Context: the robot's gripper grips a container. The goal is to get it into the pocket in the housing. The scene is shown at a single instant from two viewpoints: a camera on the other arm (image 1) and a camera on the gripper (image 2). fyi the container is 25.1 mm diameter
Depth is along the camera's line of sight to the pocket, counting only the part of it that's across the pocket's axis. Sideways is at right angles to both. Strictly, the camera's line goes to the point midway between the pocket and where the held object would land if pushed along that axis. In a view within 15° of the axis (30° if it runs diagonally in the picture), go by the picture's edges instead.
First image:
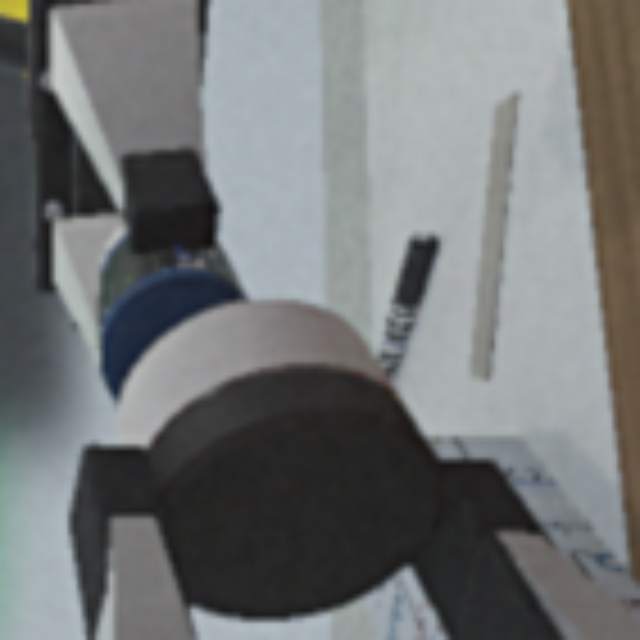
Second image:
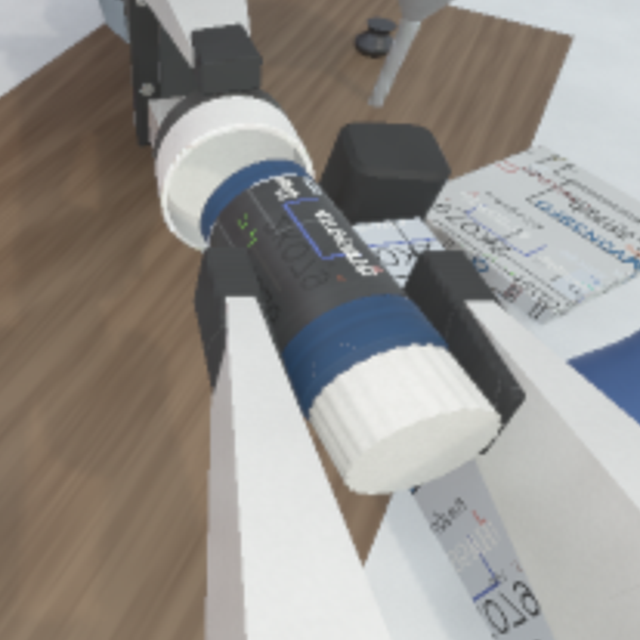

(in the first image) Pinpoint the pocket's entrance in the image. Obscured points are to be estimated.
[242, 407]
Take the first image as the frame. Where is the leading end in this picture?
[181, 358]
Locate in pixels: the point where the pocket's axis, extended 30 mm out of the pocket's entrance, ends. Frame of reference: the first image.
[199, 305]
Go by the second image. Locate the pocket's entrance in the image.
[236, 194]
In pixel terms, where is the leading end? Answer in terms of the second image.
[251, 203]
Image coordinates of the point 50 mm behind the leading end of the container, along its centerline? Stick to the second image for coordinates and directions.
[372, 381]
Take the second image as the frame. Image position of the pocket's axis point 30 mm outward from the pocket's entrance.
[260, 266]
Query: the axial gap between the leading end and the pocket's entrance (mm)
14.4 mm
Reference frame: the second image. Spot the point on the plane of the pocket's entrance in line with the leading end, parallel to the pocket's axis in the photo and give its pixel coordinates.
[240, 172]
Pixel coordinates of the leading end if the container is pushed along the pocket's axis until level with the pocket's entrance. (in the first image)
[200, 411]
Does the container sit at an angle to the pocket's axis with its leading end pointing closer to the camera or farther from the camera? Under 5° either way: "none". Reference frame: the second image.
closer
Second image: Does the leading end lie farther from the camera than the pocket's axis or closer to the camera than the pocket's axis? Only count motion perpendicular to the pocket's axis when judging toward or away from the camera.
closer
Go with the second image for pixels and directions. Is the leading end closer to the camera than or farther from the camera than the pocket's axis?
closer
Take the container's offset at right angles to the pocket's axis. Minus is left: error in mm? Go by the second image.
2.6 mm
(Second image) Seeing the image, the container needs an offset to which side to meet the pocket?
The left
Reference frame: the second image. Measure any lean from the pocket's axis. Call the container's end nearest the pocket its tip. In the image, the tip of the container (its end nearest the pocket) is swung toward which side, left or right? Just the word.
left
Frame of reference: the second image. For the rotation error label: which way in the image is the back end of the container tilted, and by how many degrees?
Right, 10°
